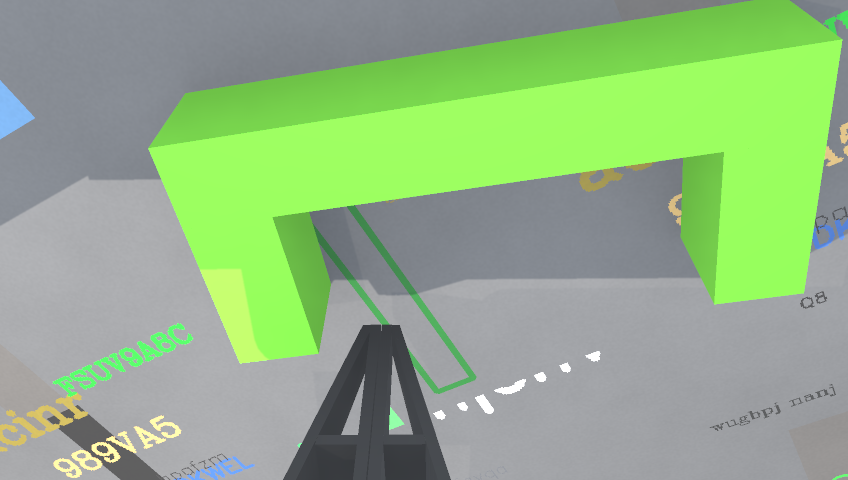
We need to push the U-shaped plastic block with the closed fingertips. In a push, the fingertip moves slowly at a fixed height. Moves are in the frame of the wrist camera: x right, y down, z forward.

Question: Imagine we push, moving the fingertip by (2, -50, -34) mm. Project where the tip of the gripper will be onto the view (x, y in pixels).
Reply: (381, 34)

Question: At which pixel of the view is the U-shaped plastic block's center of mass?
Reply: (487, 159)

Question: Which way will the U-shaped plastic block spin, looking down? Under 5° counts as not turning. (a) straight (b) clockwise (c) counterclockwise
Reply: b
